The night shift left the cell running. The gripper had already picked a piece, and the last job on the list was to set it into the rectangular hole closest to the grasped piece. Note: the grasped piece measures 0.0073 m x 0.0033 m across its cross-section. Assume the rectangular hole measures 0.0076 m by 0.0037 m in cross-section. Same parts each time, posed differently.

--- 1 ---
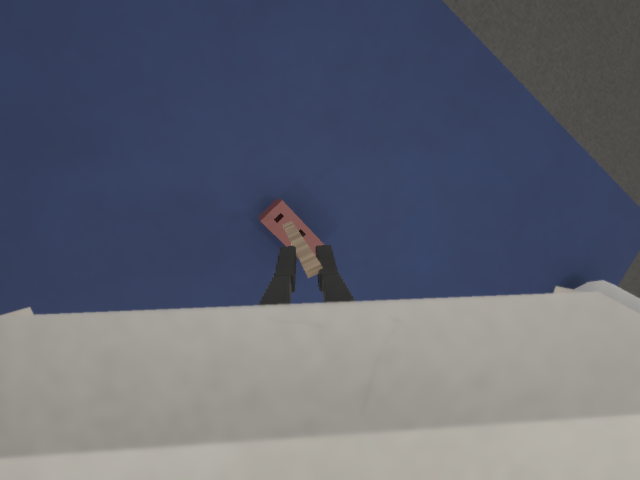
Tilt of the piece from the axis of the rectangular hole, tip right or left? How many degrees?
1 degree right
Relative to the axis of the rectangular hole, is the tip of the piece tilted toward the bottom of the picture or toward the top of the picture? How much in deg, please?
5 degrees up
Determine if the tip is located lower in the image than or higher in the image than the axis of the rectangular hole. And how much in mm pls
1.4 mm lower

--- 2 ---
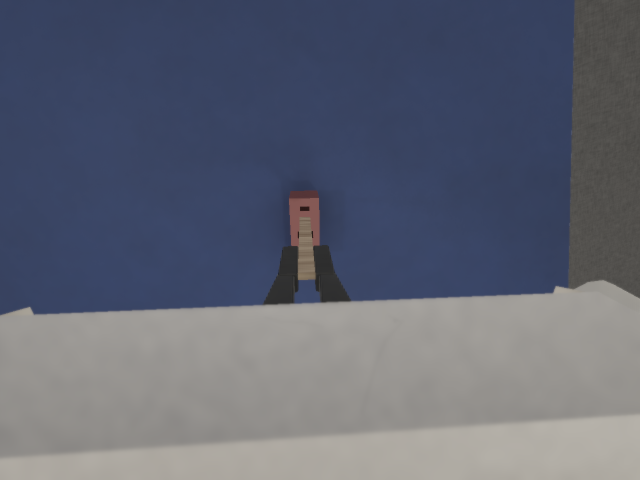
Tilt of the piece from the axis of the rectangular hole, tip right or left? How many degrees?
0 degrees
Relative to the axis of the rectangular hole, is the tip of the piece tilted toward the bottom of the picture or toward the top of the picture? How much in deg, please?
0 degrees
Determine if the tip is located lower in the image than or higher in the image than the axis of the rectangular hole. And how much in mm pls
0.0 mm
